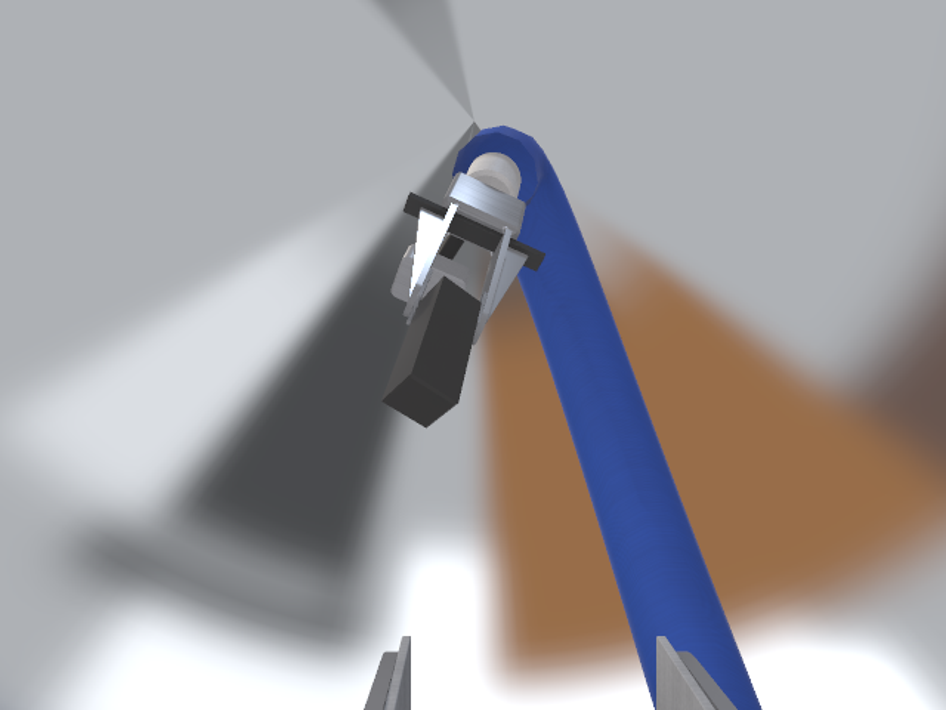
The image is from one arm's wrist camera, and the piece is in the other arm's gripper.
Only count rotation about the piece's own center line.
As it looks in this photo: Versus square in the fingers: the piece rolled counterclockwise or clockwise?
clockwise

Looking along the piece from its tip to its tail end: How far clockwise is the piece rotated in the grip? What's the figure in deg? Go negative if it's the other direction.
+16

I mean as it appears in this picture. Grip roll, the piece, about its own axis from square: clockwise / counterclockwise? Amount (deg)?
16° clockwise

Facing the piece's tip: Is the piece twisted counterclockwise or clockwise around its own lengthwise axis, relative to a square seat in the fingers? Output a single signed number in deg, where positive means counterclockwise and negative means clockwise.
-16

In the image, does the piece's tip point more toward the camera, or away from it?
toward
